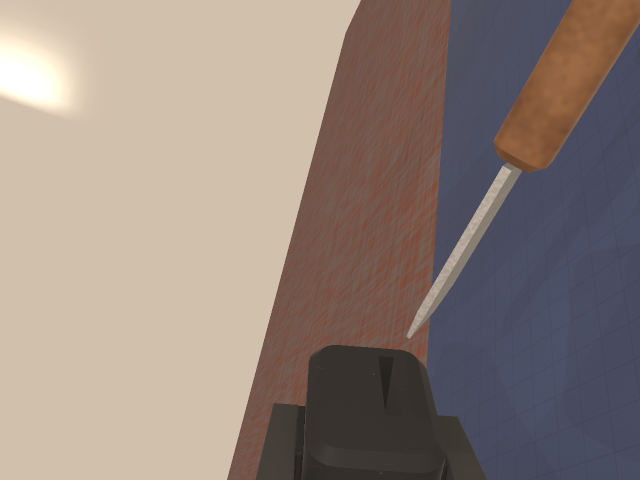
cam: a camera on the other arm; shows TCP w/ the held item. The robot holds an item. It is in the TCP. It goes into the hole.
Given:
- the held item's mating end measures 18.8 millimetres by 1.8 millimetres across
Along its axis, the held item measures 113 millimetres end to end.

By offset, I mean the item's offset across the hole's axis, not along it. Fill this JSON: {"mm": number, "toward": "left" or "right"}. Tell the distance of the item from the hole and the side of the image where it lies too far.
{"mm": 4.4, "toward": "right"}

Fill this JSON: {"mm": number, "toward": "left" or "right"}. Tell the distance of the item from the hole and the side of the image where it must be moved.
{"mm": 4.4, "toward": "left"}

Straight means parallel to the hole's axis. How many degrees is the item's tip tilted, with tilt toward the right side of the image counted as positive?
-17°

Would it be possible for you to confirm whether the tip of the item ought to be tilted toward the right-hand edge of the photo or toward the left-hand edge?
It ought to be tilted toward the right-hand edge.

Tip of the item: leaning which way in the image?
Left

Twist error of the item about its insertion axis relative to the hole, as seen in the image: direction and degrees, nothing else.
clockwise 30°

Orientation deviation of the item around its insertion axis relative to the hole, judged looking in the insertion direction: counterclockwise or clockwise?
clockwise

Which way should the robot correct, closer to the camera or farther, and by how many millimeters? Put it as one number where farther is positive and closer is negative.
-5.1 mm

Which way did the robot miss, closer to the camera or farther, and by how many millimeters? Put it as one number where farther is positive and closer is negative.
+5.1 mm
